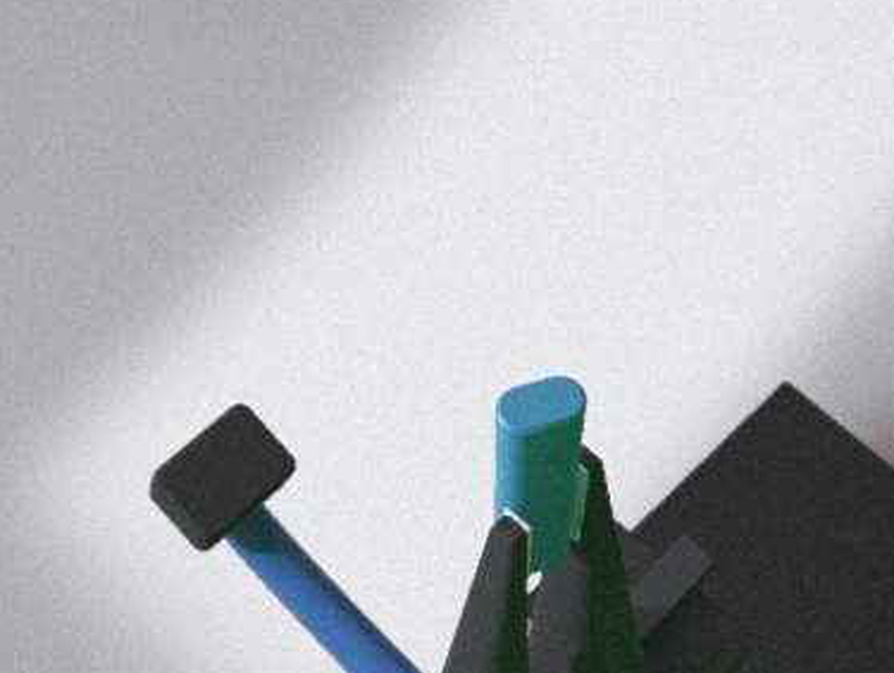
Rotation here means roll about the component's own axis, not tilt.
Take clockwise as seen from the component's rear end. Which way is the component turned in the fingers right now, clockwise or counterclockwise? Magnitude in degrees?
Counterclockwise, 28°

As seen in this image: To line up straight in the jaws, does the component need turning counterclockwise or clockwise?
Counterclockwise

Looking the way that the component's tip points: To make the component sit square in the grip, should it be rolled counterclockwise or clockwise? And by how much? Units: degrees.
Clockwise, 28°

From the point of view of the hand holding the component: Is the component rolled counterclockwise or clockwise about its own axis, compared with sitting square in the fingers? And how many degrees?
Counterclockwise, 28°

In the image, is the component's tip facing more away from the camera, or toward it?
Toward
